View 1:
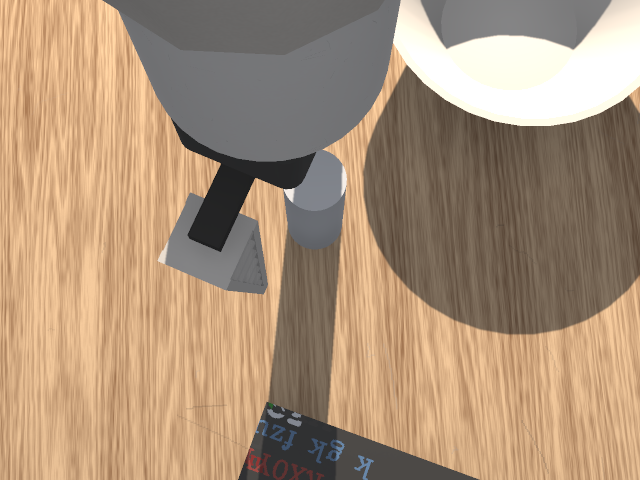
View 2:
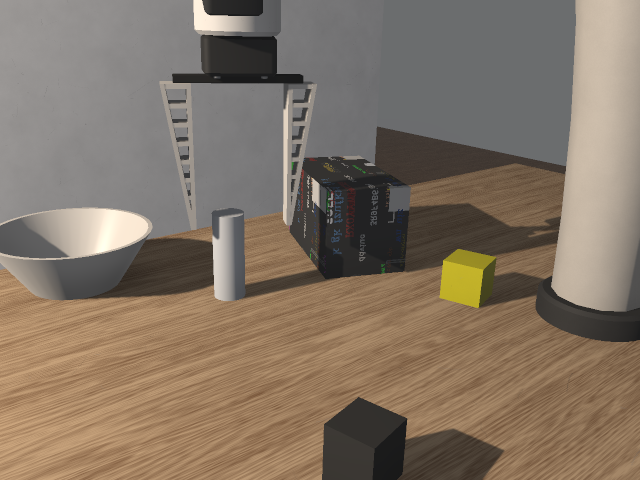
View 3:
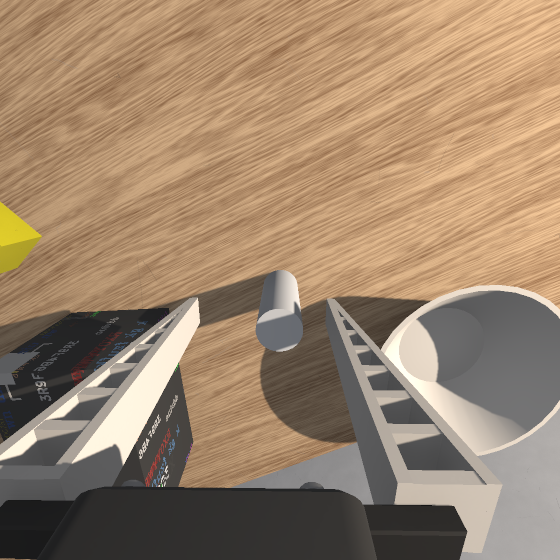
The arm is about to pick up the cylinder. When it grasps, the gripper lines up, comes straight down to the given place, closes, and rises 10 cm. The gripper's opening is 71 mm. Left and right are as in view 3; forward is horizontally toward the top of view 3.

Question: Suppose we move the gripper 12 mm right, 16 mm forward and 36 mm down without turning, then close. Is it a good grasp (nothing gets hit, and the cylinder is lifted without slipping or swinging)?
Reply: No.

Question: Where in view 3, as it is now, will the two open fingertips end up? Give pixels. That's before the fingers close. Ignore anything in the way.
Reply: [229, 265] and [338, 265]

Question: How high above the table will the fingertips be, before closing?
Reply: 28 mm
